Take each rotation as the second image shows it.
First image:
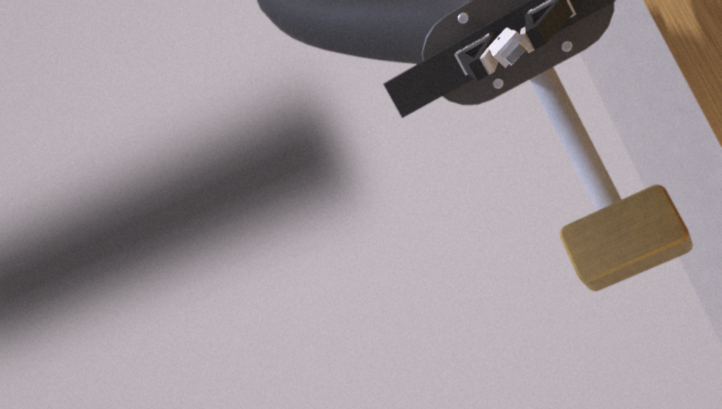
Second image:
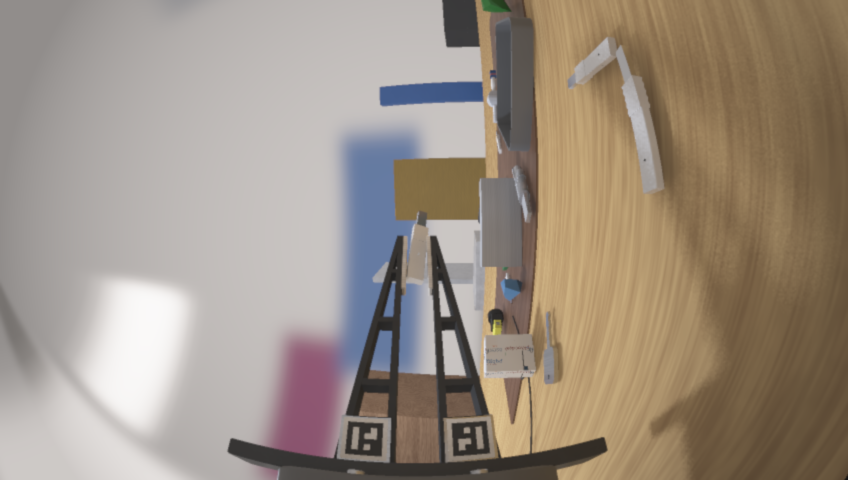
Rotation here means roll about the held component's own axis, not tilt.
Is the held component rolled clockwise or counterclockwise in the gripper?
clockwise
